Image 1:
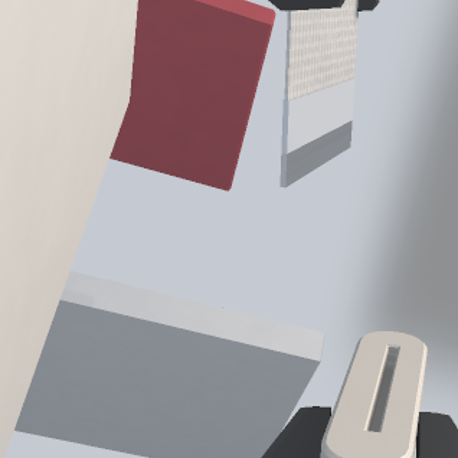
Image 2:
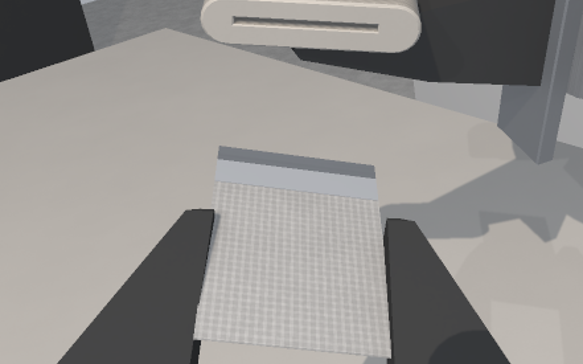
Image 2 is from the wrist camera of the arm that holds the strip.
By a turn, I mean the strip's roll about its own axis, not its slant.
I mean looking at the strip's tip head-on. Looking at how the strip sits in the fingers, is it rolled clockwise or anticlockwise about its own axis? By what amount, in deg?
anticlockwise, 7°
